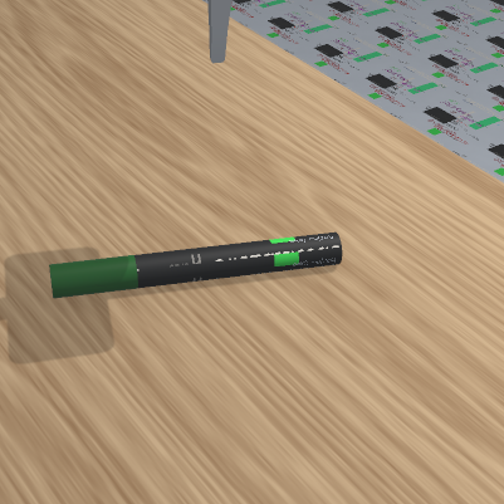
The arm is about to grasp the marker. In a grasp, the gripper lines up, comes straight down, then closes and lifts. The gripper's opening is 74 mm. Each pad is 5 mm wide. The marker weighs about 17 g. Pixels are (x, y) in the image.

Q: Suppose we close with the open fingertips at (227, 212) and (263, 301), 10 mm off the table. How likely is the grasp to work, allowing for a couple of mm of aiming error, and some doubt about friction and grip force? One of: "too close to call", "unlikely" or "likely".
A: too close to call
